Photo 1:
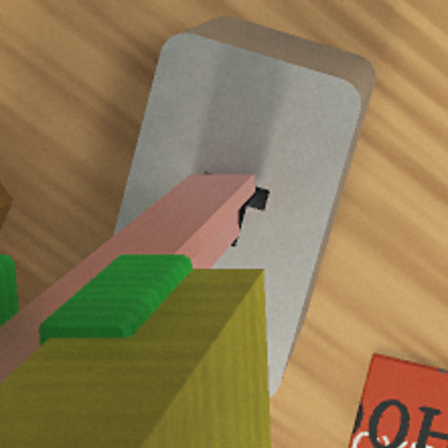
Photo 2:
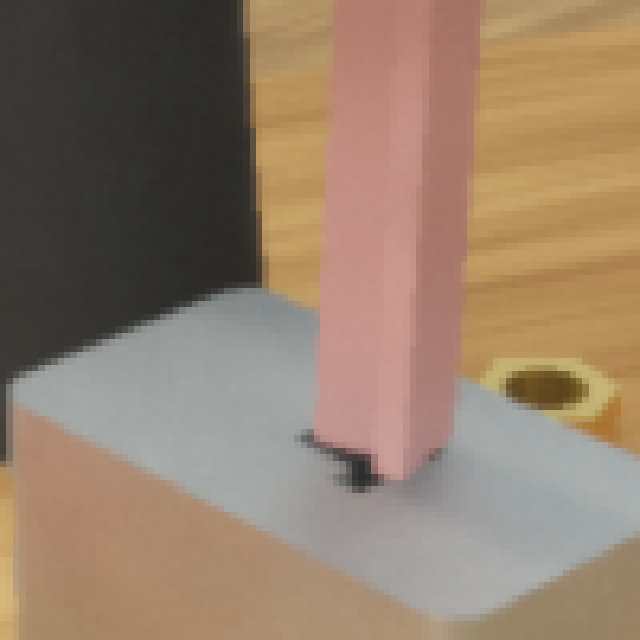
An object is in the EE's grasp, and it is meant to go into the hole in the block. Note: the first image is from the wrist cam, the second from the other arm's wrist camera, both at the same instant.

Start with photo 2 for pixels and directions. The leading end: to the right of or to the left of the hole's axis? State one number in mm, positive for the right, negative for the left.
1.5

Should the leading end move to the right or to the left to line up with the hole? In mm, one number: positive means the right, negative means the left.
-1.5

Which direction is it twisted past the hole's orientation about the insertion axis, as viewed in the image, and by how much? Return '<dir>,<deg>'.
counterclockwise,17.4

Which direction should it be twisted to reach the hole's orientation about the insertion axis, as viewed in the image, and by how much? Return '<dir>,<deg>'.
clockwise,17.4

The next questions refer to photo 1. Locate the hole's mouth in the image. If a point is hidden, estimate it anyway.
[228, 212]

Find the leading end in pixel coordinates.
[225, 203]

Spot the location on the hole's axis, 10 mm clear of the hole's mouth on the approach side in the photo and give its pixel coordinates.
[212, 232]

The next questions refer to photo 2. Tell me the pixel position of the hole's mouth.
[358, 450]

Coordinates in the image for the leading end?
[376, 449]

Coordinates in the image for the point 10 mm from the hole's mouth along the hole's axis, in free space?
[360, 341]

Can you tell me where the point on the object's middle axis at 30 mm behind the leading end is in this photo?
[395, 107]

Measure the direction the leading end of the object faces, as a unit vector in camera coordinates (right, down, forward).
[-0.06, 0.90, 0.43]

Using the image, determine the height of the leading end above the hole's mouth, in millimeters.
0.4 mm

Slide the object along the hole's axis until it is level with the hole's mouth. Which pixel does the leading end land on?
[376, 452]

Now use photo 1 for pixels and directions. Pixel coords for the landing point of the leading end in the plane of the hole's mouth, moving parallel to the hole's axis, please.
[225, 202]
